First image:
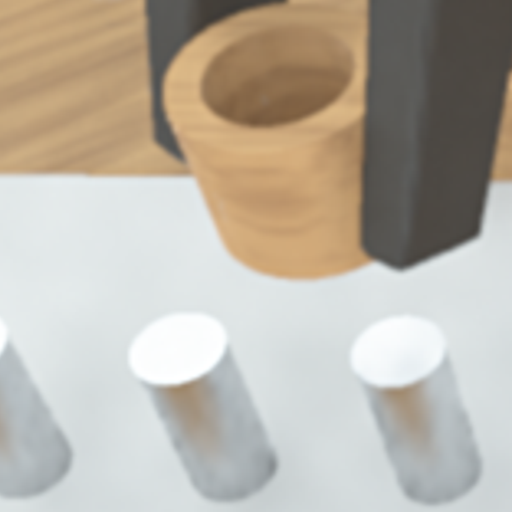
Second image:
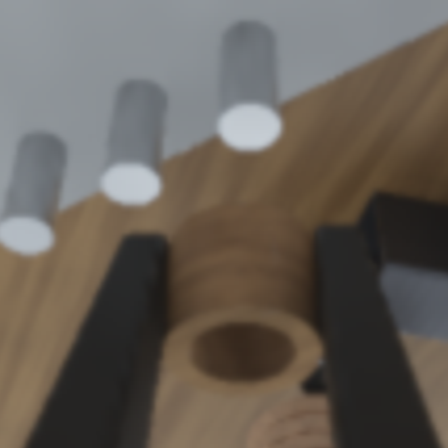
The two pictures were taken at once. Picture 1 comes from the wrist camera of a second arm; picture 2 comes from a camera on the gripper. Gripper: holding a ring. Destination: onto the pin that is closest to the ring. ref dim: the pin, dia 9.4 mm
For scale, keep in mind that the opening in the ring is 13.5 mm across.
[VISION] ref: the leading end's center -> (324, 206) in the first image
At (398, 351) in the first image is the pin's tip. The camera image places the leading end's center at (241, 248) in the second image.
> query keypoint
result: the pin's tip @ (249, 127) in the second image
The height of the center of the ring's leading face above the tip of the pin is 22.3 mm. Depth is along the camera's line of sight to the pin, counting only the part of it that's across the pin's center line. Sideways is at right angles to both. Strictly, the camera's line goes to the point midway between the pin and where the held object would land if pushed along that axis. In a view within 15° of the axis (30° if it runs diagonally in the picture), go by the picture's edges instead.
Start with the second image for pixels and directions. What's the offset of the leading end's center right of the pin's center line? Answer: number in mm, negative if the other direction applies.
-1

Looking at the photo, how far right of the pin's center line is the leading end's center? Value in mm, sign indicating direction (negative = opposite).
-1
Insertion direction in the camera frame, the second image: [-0.01, -0.70, 0.71]
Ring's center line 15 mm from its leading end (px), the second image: (242, 341)
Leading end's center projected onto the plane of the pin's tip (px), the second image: (241, 135)
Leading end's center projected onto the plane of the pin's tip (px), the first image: (378, 356)
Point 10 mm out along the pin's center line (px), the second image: (250, 175)
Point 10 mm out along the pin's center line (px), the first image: (375, 286)
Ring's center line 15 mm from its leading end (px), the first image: (283, 89)

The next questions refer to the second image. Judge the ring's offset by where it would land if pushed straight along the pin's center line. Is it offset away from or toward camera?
Away
